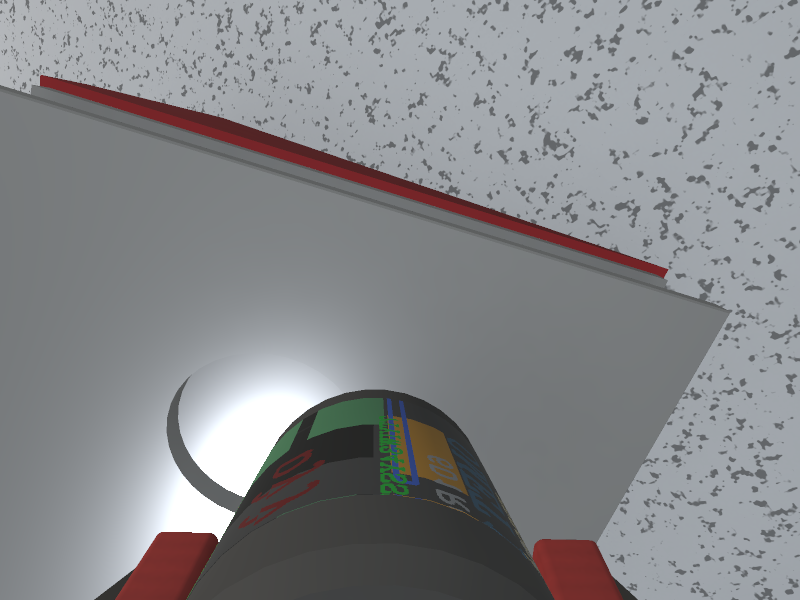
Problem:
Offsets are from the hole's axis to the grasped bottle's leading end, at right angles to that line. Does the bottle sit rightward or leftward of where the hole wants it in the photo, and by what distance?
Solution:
Rightward, 23.5 mm

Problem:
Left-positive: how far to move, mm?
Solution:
23.5 mm

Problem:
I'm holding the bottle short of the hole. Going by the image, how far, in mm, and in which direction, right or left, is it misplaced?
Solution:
23.5 mm, right

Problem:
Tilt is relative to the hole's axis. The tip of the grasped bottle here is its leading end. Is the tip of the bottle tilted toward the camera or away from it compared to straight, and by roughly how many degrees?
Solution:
Away from the camera, 15°
